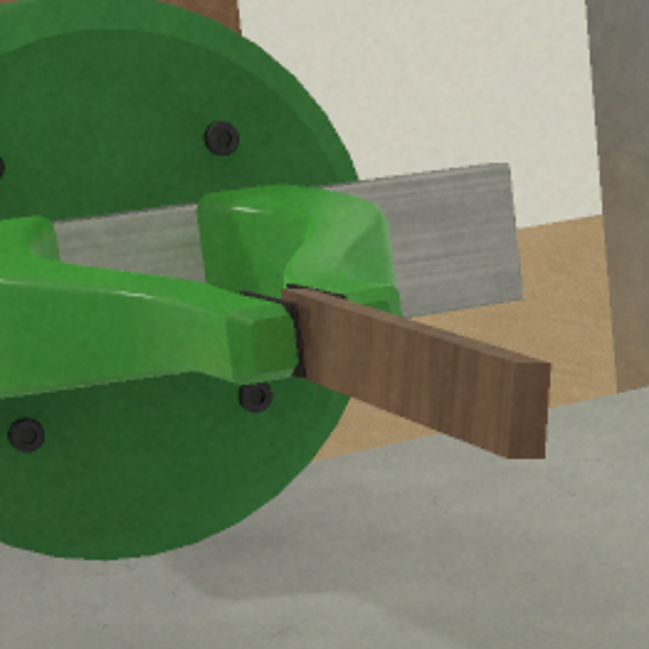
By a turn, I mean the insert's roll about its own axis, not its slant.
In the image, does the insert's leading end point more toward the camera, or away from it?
toward
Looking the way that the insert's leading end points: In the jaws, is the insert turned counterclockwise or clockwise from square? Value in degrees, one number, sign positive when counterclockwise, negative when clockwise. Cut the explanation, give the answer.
10.0
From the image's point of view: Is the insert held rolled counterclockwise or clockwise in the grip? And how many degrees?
clockwise, 10.0 degrees
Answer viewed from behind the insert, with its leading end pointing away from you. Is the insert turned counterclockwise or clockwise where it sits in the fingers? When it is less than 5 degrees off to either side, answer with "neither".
counterclockwise
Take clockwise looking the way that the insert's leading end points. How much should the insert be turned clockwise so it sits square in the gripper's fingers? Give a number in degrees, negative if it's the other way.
10.0
